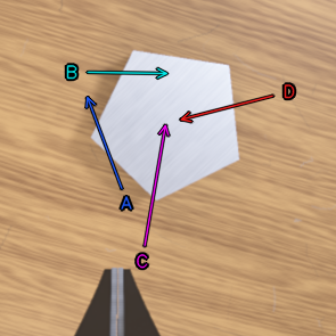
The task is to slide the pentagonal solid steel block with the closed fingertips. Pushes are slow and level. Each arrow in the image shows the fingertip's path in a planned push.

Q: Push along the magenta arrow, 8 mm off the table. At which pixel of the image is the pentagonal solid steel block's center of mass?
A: (167, 122)

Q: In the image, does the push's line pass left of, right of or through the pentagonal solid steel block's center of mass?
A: Through it

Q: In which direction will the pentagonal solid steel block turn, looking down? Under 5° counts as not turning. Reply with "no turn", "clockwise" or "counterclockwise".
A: no turn
